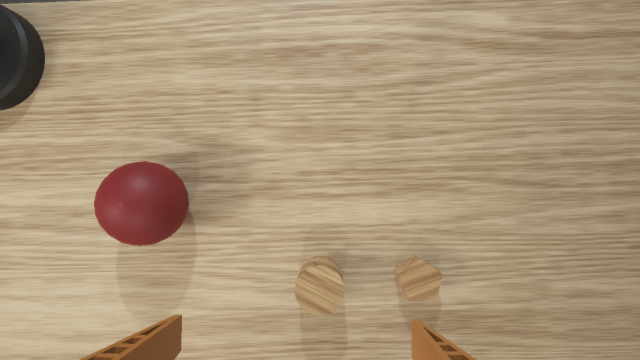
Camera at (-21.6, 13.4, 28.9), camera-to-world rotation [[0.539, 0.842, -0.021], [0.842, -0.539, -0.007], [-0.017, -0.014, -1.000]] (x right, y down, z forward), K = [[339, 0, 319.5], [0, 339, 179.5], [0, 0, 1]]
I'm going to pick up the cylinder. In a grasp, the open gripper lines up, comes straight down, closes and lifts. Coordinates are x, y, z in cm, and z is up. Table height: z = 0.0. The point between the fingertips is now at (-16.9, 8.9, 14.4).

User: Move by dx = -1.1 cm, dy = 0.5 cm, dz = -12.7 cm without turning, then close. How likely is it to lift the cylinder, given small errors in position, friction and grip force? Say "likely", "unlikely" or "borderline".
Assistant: unlikely
